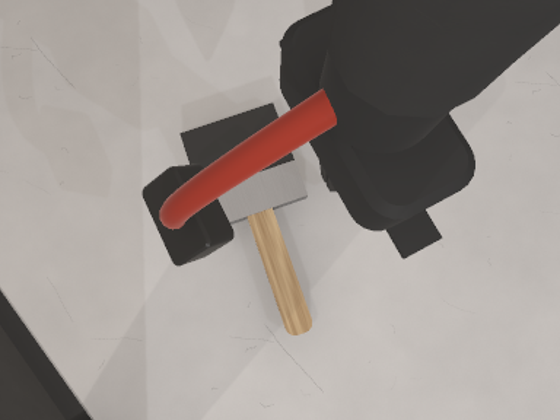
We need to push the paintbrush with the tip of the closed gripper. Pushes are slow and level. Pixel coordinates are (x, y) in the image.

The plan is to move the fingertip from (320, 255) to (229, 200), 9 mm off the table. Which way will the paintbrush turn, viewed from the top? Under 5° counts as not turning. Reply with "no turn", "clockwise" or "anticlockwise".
clockwise
